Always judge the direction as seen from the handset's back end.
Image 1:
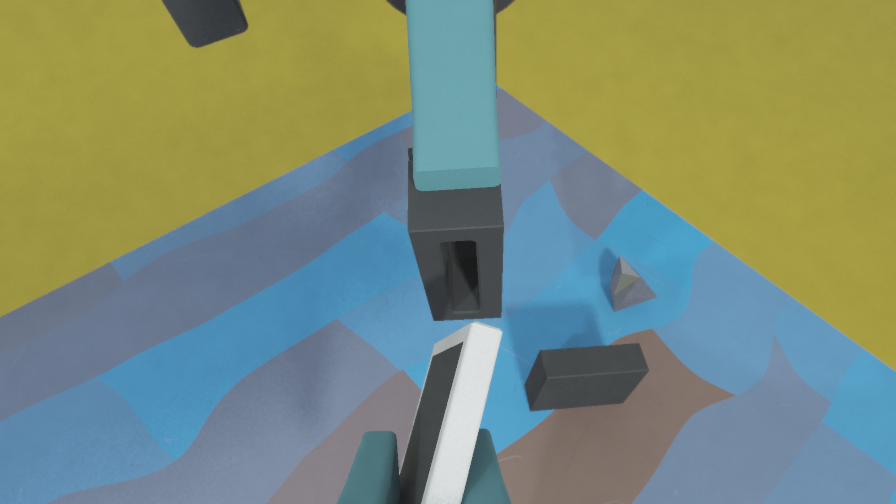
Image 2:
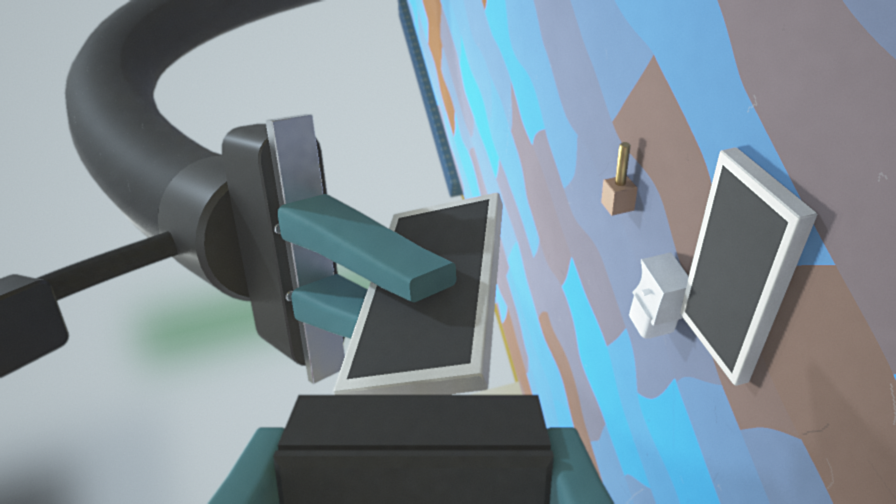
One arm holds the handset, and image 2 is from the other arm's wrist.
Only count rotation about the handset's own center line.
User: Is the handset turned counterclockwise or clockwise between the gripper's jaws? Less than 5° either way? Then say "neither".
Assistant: Clockwise
